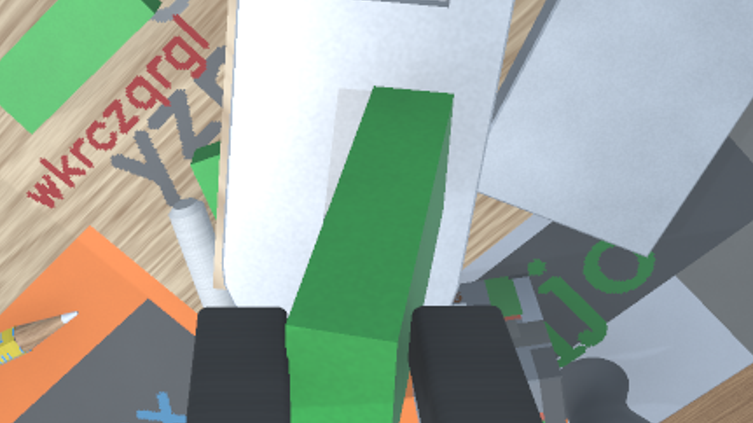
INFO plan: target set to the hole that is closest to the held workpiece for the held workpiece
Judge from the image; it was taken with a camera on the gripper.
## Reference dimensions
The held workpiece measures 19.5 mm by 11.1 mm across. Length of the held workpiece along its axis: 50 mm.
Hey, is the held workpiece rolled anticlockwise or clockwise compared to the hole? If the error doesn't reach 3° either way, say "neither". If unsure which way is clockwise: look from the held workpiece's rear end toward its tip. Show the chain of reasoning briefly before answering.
Across its tip, its midline runs from (371, 145) to (448, 154)
Matched to the hole, that would run from (371, 142) to (448, 156)
So it's rolled about 5° anticlockwise
=> anticlockwise
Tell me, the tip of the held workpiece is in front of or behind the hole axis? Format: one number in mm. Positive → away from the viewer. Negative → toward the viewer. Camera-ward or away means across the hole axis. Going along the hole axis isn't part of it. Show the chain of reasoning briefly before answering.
Tip at (409, 149), hole at (376, 162)
Gap along the axis ≈ 3.7 mm
Pushed straight in, it lands at (408, 139)
Its miss has a component of 18.9 px toward the viewer
Scale that way ≈ 6.21 px/mm
Offset = 18.9 / 6.21 = 3.0 mm
=> -3.0
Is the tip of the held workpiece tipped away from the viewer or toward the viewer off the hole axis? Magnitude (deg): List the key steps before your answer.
Tip at (409, 149)
30 mm back along its center line: (373, 281)
If it were straight, that would be at (425, 251)
The difference has a component of 28.9 px away from the viewer
At about 7.38 px/mm, that's 28.9 / 7.38 = 3.9 mm
Its rear end leans asin(3.9 / 30) = 7° that way, so its tip points toward the viewer
=> 7° toward
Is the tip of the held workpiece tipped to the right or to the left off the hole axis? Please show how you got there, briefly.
Tip at (409, 149)
30 mm back along its center line: (373, 281)
If it were straight, that would be at (425, 251)
The difference has a component of 55.9 px to the left
At about 8.59 px/mm, that's 55.9 / 8.59 = 6.5 mm
Its rear end leans asin(6.5 / 30) = 13° that way, so its tip points to the right
=> right
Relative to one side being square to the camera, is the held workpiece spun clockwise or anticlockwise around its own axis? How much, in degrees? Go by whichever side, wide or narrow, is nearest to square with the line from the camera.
10° anticlockwise
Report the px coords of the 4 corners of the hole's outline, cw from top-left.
(338, 87), (434, 96), (412, 232), (323, 223)
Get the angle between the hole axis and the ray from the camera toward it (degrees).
24
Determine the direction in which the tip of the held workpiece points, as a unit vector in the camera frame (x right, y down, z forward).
[0.26, -0.58, 0.77]
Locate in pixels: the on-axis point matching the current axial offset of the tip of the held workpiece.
(377, 173)
